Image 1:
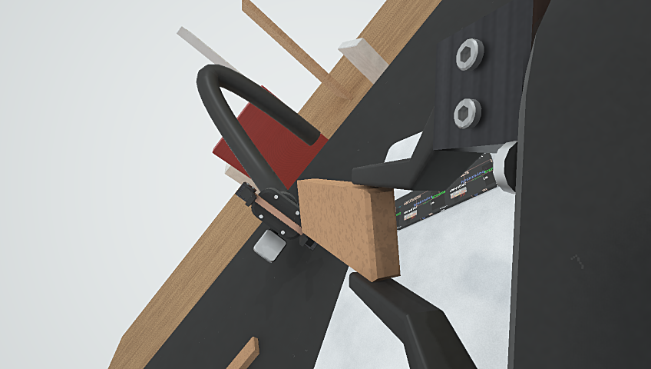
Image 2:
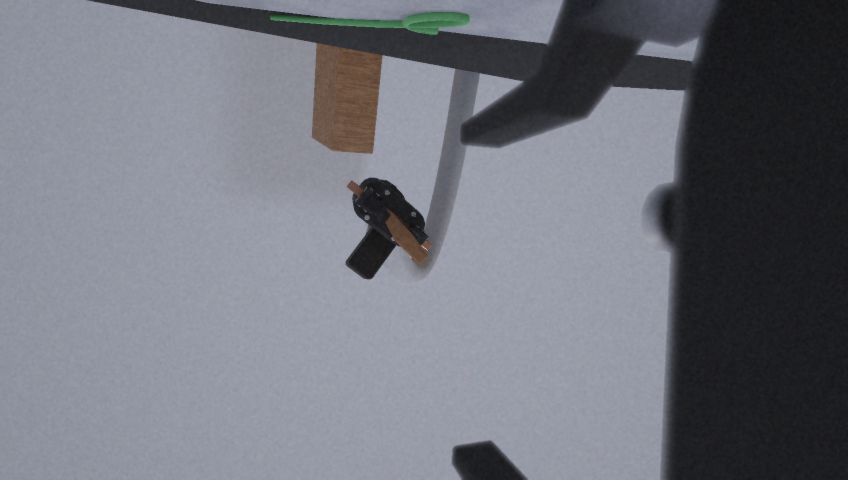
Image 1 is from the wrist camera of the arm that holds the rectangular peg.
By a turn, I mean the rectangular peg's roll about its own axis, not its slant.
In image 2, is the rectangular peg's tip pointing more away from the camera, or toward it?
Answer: toward
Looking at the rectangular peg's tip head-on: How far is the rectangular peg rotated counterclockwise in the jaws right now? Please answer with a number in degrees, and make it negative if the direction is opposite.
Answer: -7
